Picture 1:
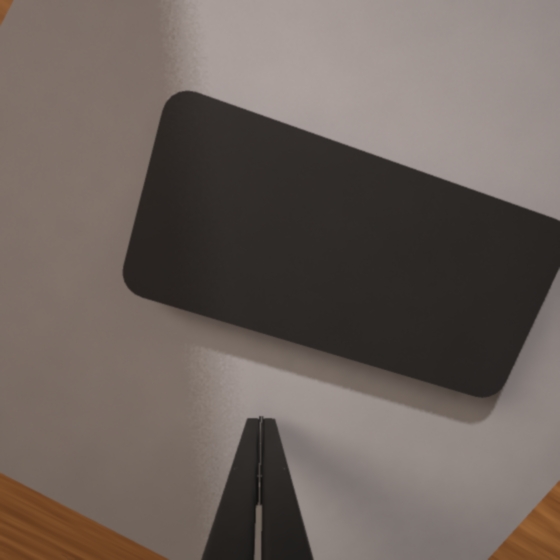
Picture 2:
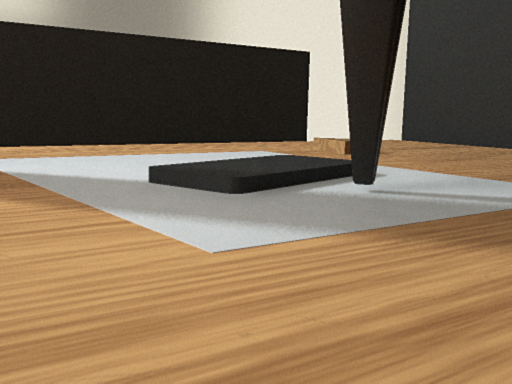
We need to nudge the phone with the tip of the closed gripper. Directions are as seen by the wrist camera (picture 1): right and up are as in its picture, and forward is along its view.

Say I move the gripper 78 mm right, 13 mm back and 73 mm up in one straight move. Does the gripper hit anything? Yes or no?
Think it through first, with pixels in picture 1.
Path of the gripper's tip: [260, 427] to [474, 237]
Height above the table: 4 mm to 4 mm
After 37 mm, a finger hits the phone at [347, 357].
Answer: Yes
